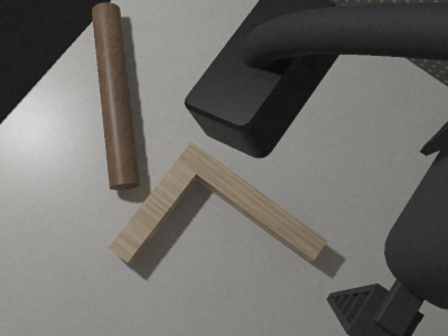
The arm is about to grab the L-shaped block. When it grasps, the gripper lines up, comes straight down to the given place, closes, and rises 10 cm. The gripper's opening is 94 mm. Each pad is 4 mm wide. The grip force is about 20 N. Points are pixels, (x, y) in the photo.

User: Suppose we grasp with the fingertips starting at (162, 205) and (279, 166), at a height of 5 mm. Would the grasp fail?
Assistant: Yes.
